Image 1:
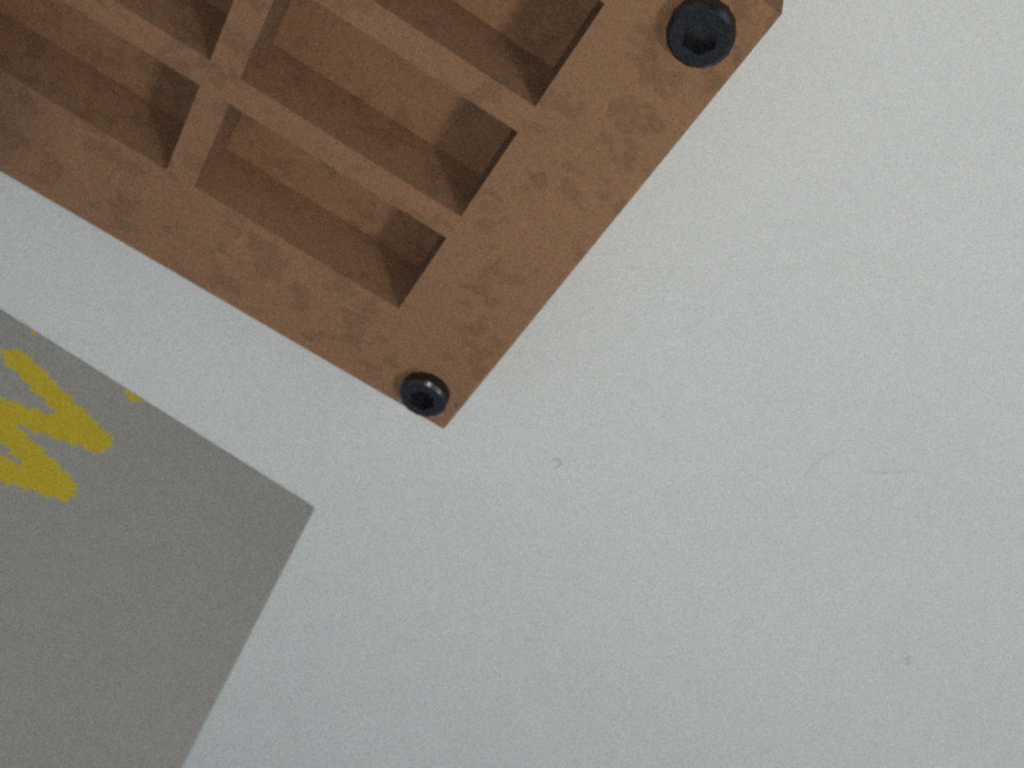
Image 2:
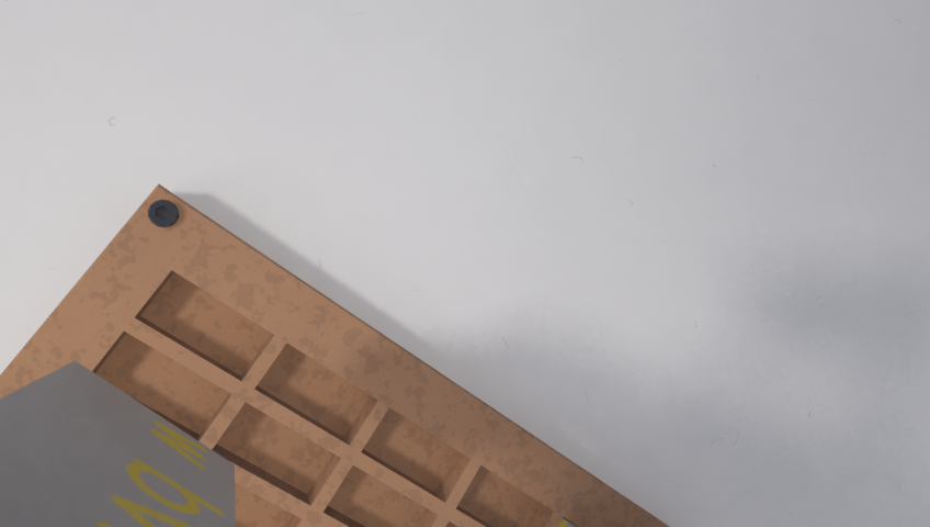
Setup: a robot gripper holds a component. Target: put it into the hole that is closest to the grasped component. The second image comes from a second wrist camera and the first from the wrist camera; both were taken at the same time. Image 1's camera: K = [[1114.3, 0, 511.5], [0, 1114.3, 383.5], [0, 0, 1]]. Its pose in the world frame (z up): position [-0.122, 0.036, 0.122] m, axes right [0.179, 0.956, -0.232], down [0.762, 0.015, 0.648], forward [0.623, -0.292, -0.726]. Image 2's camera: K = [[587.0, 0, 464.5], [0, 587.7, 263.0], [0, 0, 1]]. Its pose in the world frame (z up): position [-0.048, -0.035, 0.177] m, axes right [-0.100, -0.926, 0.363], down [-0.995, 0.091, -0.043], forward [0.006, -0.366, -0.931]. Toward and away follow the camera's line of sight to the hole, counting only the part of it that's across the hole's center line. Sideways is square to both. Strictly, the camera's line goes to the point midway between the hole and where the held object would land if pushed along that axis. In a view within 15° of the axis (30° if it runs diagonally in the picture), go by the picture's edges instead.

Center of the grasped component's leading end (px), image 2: (127, 450)
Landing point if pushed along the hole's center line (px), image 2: (167, 391)
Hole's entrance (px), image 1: (376, 105)
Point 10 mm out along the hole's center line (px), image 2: (156, 394)
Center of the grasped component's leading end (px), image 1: (115, 444)
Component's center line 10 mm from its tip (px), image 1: (43, 541)
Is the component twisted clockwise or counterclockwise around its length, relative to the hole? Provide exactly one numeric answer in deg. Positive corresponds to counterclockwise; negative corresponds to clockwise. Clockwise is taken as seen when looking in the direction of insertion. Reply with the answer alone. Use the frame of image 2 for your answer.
-4
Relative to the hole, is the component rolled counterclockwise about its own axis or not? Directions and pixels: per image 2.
No
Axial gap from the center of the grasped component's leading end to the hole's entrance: 57.1 mm
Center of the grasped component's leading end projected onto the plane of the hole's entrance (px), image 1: (363, 96)
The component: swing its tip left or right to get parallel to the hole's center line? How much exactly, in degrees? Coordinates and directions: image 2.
0°
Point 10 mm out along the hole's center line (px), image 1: (346, 148)
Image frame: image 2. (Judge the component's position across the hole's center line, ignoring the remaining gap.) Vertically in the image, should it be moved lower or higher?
Higher
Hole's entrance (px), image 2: (161, 388)
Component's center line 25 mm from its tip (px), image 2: (91, 508)
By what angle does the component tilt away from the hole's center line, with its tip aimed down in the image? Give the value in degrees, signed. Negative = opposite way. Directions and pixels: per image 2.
-1
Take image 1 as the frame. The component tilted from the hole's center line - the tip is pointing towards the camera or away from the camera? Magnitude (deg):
Away, 1°
